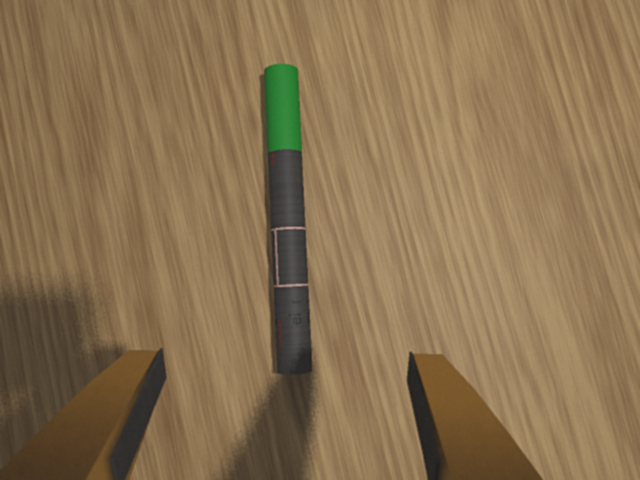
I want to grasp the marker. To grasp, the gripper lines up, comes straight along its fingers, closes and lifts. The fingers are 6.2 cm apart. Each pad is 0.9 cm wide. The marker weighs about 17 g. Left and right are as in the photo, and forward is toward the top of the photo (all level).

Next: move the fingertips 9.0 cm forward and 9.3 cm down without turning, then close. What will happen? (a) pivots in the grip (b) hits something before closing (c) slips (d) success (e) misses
e

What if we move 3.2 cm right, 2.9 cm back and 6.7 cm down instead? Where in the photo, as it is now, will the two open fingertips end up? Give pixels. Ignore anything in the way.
[299, 414] and [463, 416]

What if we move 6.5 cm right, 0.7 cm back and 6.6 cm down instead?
[385, 356] and [549, 358]

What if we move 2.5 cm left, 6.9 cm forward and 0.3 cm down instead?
[84, 103] and [311, 106]
